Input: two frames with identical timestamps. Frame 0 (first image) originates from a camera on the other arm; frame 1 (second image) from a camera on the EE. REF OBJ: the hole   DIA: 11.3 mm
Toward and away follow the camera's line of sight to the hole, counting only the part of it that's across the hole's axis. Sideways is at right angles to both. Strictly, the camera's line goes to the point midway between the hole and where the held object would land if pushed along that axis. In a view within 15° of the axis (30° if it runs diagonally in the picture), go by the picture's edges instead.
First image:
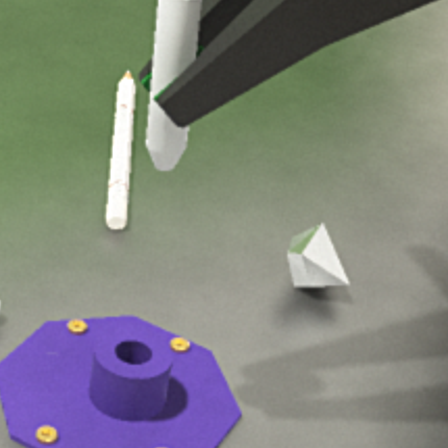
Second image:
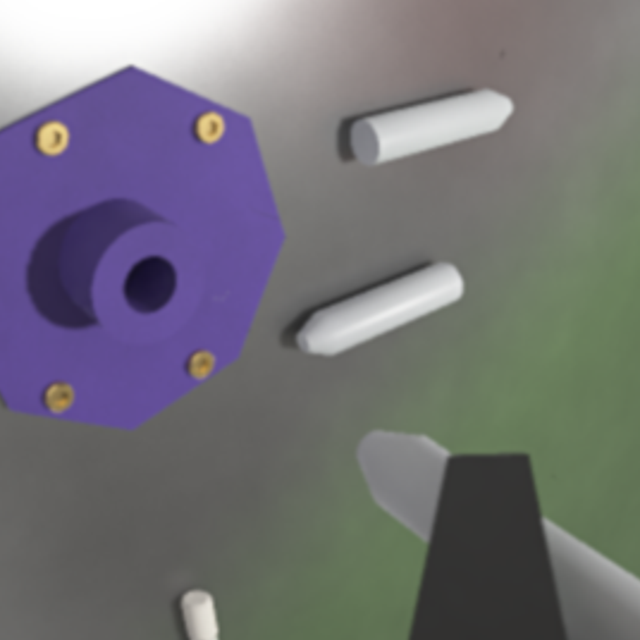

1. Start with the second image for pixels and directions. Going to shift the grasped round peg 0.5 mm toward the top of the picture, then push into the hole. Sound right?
Not yet. Tilt the grasped round peg's rear end 3 deg toward the top of the picture and 7 deg toward the viewer, pivoting on its tip. Then make that move, and slide it straight in.
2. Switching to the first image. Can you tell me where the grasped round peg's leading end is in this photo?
(164, 167)
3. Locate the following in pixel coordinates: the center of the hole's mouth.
(133, 352)
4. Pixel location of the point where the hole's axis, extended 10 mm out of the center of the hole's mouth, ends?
(137, 326)
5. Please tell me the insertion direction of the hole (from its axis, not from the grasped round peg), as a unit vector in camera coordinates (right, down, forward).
[-0.08, 0.82, 0.56]
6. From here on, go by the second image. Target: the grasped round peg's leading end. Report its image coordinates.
(369, 445)
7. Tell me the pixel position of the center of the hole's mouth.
(150, 284)
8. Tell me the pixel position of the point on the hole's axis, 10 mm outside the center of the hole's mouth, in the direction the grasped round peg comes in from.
(175, 303)
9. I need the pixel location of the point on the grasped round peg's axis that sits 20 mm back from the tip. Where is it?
(482, 529)
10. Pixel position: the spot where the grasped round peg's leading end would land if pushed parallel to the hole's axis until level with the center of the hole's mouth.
(147, 286)
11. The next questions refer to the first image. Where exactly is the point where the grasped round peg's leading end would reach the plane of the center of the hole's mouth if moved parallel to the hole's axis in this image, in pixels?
(135, 352)
